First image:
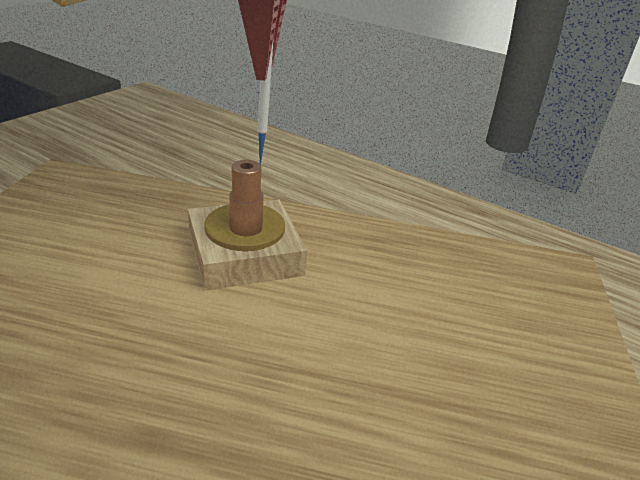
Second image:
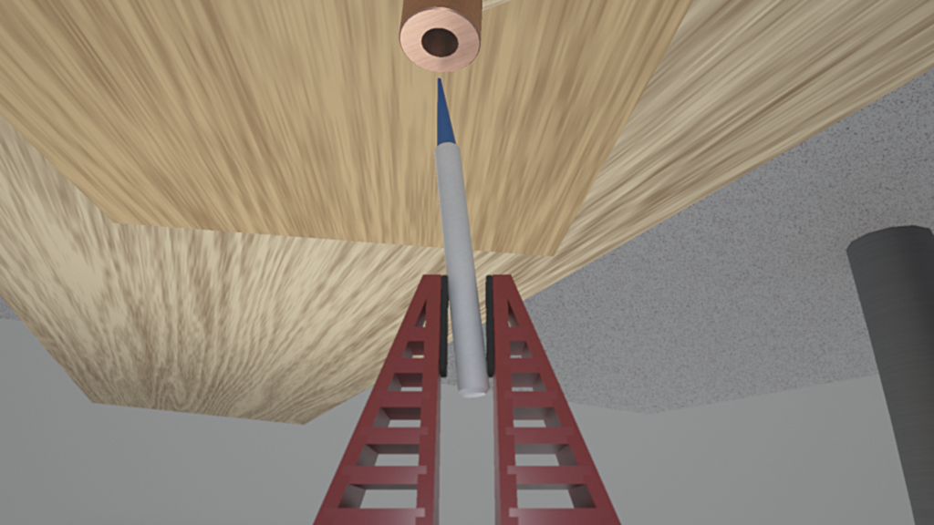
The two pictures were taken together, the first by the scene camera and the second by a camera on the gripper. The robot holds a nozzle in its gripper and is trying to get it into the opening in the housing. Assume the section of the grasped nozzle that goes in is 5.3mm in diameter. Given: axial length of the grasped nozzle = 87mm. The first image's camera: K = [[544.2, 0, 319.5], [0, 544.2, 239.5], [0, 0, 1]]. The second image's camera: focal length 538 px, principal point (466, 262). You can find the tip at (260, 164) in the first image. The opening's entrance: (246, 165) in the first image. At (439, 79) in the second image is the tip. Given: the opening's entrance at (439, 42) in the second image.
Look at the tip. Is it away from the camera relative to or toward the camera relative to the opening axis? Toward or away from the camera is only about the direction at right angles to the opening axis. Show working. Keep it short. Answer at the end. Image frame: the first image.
The first image: tip at (260, 164), opening at (246, 165)
The second image: tip at (439, 79), opening at (439, 42)
Let g be the gap along the axis, d the offset away from the first image's camera, and s the offset to the right in the first image
s ≈ 9.7 mm
In the first image it looks 1.3 mm out along the axis: 0.89 g + 0.45 d - 0.01 s = 1.3
In the second image it looks 0.7 mm across the axis (right is positive): 0.95 d + 0.33 s = 0.7
Solving: g = 2.9 mm, d = -2.6 mm
=> toward
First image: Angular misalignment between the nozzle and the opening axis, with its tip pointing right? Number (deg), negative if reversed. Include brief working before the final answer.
Tip at (260, 164)
50 mm back along its center line: (264, 94)
If it were straight, that would be at (261, 97)
The difference has a component of 3.1 px right
At about 1.49 px/mm, that's 3.1 / 1.49 = 2.1 mm
Its tail end leans asin(2.1 / 50) = 2° that way, so its tip points left
=> -2
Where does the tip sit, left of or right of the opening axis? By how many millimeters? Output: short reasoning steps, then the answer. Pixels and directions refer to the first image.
Tip at (260, 164), opening at (246, 165)
Gap along the axis ≈ 2.9 mm
Pushed straight in, it lands at (260, 168)
Its miss has a component of 13.5 px right
Scale that way ≈ 1.39 px/mm
Offset = 13.5 / 1.39 = 9.7 mm
=> 9.7 mm right
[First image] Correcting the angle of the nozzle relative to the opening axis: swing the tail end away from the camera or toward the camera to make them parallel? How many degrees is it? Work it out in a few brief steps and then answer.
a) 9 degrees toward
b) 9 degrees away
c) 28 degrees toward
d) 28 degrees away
If it were straight, the nozzle would be seen about 63° from end-on
It's seen about 72° from end-on
Its tail end leans 72 - 63 = 9° away from the camera, so its tip points toward the camera
=> a
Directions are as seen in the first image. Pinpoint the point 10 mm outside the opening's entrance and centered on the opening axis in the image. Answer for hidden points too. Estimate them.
(246, 153)
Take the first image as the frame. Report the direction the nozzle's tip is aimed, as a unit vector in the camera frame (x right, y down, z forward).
[-0.11, 0.90, 0.43]
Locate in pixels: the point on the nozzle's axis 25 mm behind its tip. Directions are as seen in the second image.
(447, 153)
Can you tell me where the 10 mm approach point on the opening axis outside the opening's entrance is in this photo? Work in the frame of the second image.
(437, 71)
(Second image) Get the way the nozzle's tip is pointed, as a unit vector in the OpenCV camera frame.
[-0.11, -0.91, 0.41]
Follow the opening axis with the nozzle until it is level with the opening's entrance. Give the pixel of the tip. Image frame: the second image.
(439, 71)
